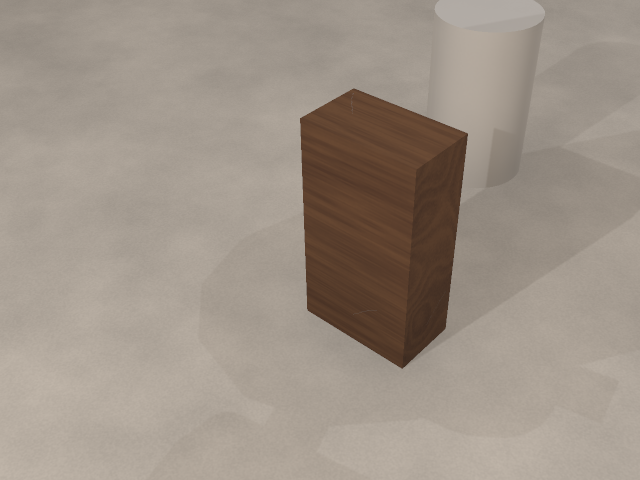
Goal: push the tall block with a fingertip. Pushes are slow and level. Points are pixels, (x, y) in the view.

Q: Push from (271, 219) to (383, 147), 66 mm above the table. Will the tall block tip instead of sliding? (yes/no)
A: yes

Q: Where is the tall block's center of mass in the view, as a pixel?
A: (378, 231)
